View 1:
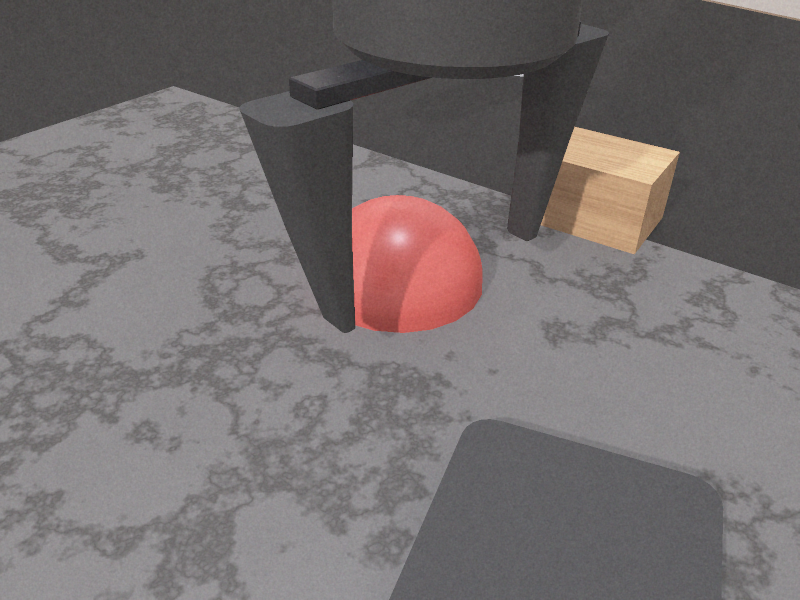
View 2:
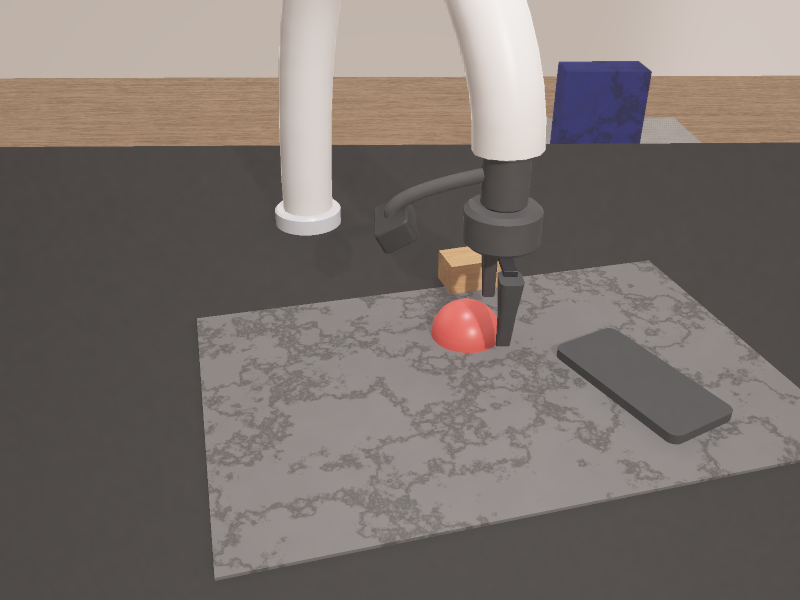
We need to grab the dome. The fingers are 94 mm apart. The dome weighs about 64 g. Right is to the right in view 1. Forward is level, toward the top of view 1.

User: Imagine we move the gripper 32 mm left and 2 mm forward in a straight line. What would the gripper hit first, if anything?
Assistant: The dome
